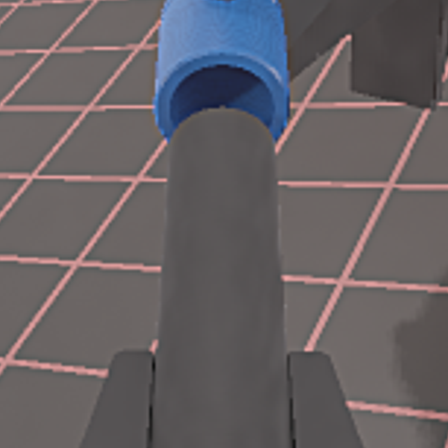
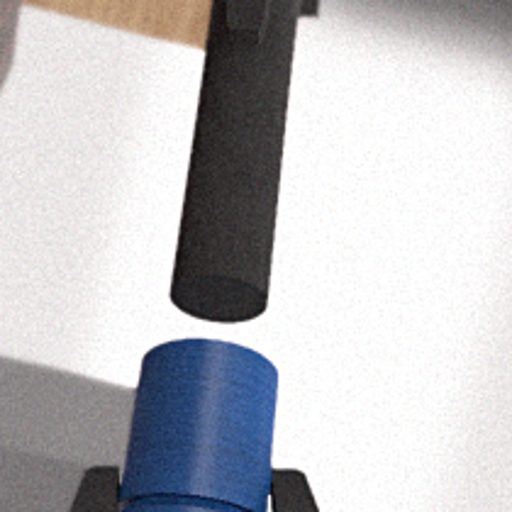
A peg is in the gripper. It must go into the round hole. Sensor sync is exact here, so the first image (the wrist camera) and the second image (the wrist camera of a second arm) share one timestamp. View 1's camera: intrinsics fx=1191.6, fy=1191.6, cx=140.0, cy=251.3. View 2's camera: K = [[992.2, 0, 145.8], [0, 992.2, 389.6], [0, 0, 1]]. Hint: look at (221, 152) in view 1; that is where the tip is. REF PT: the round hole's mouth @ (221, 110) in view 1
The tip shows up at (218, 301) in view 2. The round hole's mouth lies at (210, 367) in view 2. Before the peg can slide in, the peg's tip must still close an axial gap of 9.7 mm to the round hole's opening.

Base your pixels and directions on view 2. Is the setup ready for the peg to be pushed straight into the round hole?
Yes. It's lined up and straight, so guide it straight in.
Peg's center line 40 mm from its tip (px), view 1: (221, 381)
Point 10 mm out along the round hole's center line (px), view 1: (221, 154)
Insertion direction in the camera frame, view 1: [0.05, -0.64, 0.77]
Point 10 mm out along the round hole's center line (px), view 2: (218, 299)
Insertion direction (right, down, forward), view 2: [-0.13, 0.91, -0.39]
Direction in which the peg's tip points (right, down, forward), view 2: [-0.14, 0.91, -0.39]
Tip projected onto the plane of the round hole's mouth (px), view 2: (210, 367)
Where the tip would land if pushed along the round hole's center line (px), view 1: (221, 110)
